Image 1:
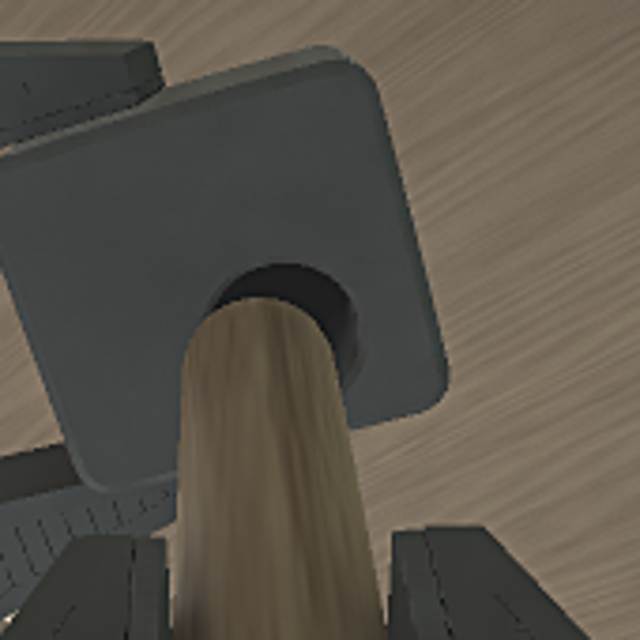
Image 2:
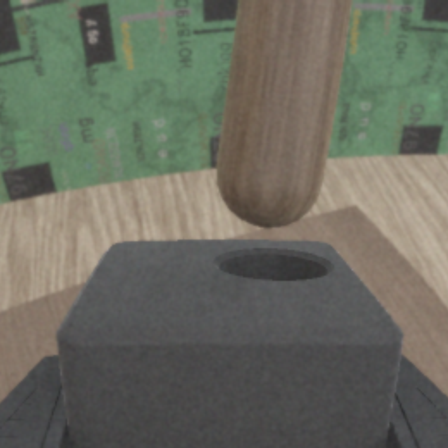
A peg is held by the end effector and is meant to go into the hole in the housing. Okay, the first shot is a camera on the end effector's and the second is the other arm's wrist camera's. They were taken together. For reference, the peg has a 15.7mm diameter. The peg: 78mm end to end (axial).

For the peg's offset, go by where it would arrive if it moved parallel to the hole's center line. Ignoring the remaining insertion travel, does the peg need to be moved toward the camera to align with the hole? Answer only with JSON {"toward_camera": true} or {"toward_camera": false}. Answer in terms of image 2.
{"toward_camera": false}

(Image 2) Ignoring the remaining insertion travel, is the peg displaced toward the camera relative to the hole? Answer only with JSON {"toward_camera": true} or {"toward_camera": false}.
{"toward_camera": true}

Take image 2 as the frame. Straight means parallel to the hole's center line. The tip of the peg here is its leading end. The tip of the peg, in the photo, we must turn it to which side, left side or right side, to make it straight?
right

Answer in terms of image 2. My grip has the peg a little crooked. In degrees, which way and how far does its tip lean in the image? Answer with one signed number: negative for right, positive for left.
7°

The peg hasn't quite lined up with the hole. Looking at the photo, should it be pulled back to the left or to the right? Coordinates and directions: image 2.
It should be pulled back to the right.
